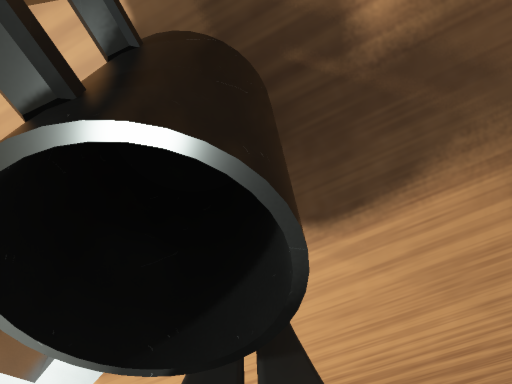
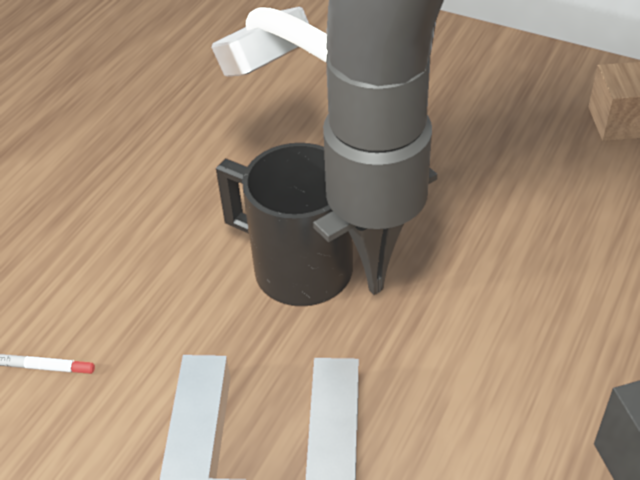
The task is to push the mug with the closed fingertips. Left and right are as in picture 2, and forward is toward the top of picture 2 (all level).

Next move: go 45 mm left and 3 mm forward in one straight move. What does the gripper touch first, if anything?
The mug
